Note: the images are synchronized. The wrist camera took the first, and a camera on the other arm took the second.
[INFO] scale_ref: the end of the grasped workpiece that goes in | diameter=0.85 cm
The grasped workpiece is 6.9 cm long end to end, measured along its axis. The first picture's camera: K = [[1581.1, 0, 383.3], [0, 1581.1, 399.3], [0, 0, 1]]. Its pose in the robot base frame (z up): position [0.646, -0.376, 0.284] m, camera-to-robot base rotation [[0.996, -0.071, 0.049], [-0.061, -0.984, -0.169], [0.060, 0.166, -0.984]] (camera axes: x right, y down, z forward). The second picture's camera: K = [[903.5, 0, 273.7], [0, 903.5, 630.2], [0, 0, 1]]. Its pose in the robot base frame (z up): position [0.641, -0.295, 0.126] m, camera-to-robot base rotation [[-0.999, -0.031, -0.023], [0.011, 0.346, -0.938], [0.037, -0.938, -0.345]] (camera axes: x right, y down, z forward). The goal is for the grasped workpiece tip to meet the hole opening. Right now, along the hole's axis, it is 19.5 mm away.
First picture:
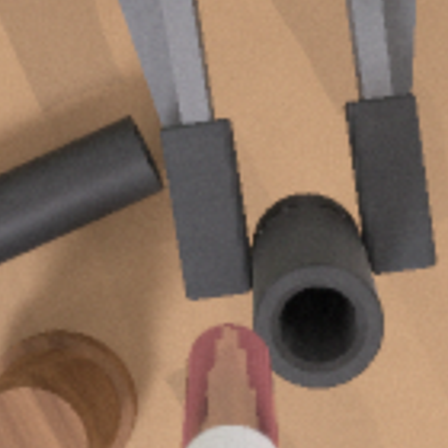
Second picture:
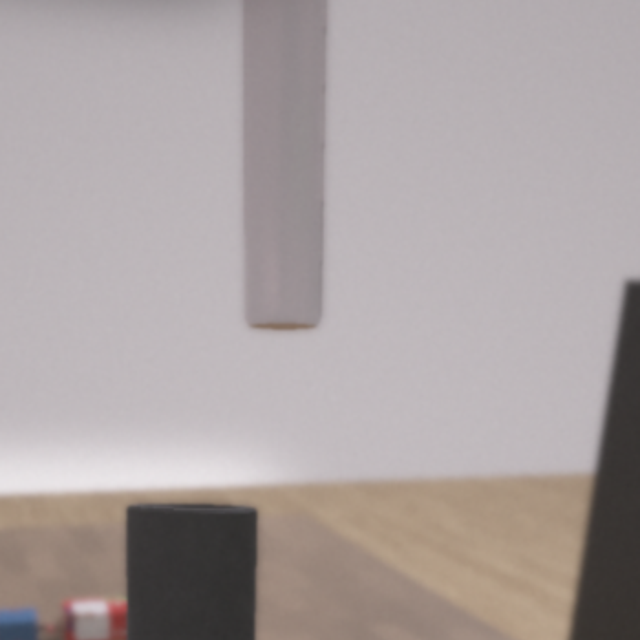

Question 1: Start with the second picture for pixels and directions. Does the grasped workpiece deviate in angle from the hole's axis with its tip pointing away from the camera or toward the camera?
Away
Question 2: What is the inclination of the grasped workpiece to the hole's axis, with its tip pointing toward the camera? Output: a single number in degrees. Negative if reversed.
-2
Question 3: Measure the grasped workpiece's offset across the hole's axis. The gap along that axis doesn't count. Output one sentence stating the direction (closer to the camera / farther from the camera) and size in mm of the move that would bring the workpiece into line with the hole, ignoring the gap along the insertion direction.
Move it 3.1 mm farther from the camera.
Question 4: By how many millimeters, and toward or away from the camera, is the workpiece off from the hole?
3.1 mm toward the camera.
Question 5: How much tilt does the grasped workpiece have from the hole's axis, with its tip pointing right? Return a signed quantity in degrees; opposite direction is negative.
1
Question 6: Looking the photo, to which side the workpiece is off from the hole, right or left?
Right
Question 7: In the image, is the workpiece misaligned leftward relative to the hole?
No
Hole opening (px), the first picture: x=318, y=327
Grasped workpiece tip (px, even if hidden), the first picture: x=229, y=361
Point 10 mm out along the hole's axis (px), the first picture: x=322, y=353
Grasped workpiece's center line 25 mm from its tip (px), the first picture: x=230, y=438
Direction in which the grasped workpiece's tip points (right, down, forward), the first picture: [-0.10, -0.29, 0.95]
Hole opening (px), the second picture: x=192, y=505
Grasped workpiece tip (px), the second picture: x=282, y=326
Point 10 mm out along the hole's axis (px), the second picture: x=192, y=416
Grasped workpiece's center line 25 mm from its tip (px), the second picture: x=284, y=69
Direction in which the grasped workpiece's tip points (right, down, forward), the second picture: [-0.01, 0.98, 0.22]
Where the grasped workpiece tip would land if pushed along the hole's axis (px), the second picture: x=278, y=509
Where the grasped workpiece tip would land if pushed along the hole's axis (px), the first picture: x=231, y=309
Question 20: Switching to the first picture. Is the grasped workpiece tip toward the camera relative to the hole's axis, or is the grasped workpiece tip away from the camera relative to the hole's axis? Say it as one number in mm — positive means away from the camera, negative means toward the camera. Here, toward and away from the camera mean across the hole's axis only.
-2.7
